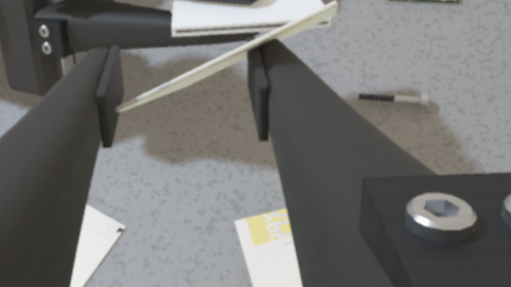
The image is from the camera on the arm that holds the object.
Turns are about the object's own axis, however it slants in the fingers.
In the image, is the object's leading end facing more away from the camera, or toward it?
away

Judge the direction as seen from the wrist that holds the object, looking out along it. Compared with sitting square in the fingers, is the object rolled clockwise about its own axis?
no

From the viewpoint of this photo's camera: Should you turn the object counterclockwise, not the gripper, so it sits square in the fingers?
no

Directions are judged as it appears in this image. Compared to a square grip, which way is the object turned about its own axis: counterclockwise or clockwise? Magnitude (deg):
counterclockwise, 23.0°

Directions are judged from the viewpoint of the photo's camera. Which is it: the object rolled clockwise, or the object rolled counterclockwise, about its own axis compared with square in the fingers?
counterclockwise
